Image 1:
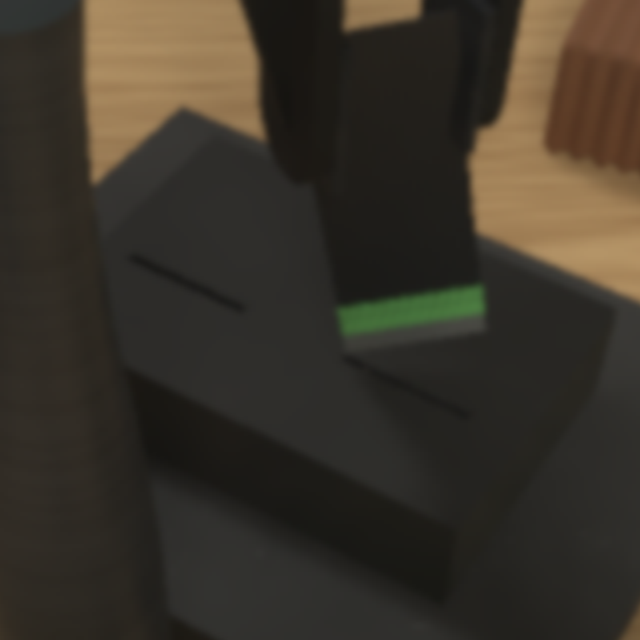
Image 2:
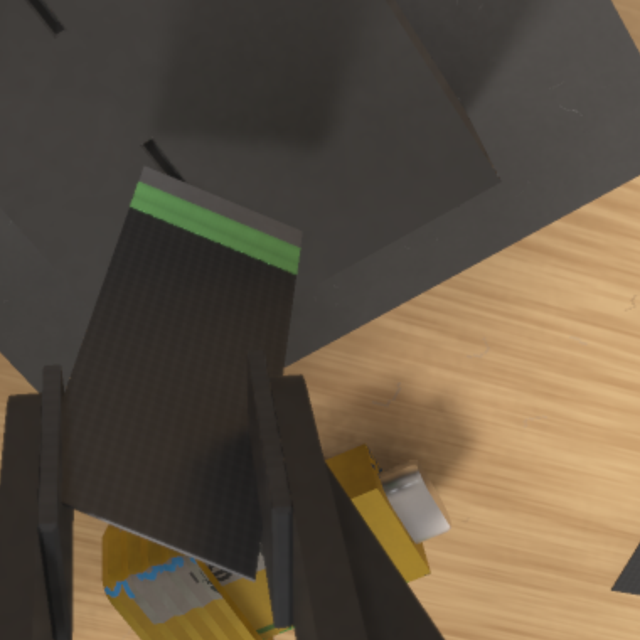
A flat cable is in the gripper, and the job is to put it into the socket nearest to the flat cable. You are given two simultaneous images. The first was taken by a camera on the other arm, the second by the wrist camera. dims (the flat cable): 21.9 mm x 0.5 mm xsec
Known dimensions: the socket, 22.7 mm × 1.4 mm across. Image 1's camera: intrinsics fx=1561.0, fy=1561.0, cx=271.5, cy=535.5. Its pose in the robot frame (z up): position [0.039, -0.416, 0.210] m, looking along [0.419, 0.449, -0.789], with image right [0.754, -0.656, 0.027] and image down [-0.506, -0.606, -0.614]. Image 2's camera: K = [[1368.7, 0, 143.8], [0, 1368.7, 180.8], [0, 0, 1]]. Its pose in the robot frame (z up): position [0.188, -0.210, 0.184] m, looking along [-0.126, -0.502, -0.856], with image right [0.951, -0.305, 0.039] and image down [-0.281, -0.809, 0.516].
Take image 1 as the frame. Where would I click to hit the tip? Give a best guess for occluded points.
[415, 340]
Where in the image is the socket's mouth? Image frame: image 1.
[405, 385]
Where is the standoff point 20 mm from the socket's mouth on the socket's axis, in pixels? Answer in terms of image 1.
[418, 291]
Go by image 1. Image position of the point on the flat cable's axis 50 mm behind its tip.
[378, 88]
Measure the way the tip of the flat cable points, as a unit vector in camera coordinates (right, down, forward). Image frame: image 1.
[0.17, 0.55, 0.81]
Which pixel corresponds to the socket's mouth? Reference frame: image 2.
[195, 204]
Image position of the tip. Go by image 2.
[222, 200]
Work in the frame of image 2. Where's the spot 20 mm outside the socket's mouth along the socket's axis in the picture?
[207, 292]
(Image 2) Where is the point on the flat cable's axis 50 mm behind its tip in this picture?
[160, 462]
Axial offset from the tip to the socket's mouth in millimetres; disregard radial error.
5 mm
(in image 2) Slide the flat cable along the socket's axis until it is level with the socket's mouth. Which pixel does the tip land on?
[219, 178]
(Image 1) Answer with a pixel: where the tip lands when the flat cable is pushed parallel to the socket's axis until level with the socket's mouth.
[412, 363]
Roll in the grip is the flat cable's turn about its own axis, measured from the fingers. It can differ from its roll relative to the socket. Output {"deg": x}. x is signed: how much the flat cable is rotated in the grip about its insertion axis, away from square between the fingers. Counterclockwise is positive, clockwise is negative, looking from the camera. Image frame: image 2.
{"deg": -24}
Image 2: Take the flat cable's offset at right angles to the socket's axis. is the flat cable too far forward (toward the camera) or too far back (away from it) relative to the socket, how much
too far forward, 3 mm
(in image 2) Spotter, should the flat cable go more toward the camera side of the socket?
No
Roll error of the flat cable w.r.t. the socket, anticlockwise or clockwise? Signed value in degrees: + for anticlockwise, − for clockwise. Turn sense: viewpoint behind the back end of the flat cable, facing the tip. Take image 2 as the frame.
+35
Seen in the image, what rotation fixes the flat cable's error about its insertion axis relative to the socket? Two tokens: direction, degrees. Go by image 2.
clockwise 35
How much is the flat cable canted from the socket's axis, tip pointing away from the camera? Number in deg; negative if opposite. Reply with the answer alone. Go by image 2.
+3
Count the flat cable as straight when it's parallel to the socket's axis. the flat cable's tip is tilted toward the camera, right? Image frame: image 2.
no
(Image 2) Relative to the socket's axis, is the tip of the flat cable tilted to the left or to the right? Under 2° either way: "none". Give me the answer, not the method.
right
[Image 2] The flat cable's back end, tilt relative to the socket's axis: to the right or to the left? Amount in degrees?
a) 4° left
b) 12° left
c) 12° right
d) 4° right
b
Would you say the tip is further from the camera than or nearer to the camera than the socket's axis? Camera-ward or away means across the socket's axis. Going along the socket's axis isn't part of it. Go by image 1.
further
